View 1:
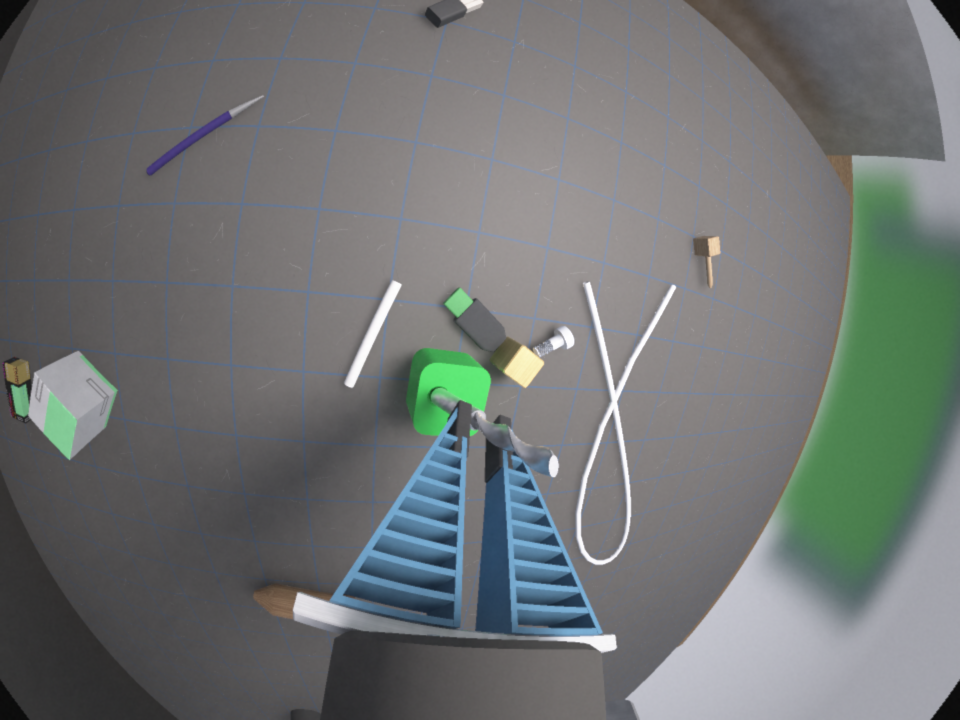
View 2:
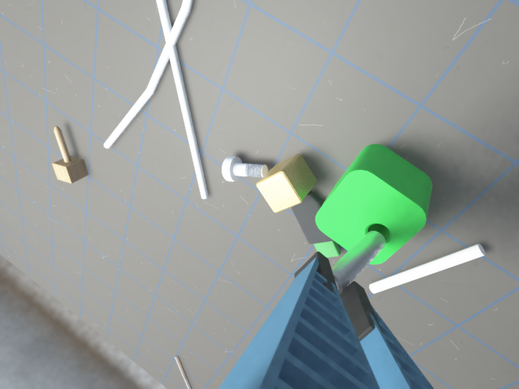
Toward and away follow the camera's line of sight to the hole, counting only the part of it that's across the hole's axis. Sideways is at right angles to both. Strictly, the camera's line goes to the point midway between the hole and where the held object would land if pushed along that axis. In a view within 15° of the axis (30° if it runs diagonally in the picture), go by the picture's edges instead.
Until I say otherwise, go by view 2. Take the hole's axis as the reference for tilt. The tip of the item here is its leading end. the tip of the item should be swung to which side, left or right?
left
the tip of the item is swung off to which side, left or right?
right
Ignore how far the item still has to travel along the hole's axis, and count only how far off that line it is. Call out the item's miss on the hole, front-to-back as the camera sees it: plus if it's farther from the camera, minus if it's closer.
+1 mm
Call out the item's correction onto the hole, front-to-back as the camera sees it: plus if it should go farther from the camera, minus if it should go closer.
-1 mm
